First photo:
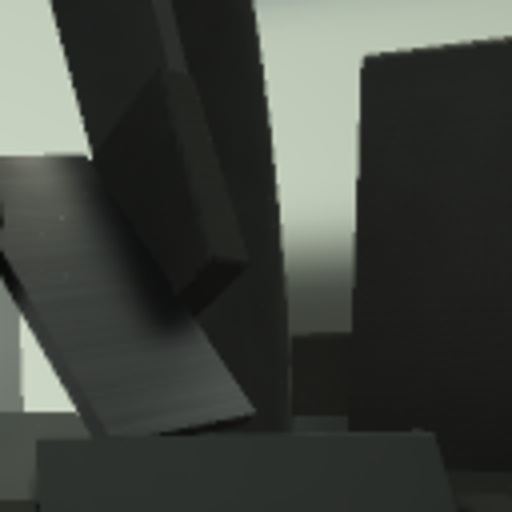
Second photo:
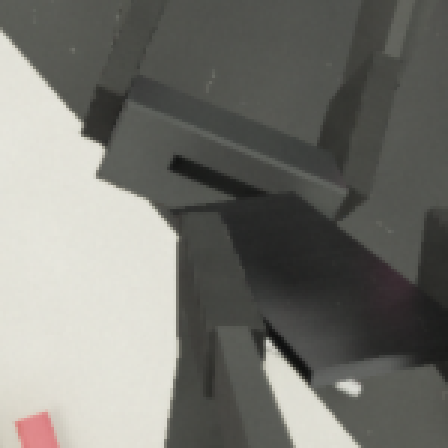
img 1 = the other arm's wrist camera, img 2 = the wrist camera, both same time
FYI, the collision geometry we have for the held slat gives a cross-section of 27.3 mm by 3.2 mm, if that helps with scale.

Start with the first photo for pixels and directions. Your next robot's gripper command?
Swing the held slat's rear end 21.2 degrees to the right and 12.1 degrees away from the viewer, pivoting on its tip. Turn it 23.0 degrees clockwise, as seen from its rear end. Move the held slat 0.9 mm to the right and 1.8 mm toward the viewer. Then guide it straight in.
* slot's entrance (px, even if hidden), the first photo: (193, 465)
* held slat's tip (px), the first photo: (182, 434)
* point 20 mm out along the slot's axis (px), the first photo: (175, 348)
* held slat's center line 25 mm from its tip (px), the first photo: (99, 300)
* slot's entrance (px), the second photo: (232, 187)
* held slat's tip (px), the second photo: (230, 206)
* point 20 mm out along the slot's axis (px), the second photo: (235, 224)
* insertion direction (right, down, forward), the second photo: [0.20, -0.37, 0.91]
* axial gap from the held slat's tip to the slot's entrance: 6.2 mm
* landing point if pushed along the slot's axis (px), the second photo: (230, 195)
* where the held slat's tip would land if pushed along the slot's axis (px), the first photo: (188, 472)

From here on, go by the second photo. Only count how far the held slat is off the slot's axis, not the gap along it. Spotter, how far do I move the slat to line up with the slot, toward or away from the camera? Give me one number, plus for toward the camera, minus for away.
+1.9 mm

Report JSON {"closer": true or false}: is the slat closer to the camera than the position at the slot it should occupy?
{"closer": false}
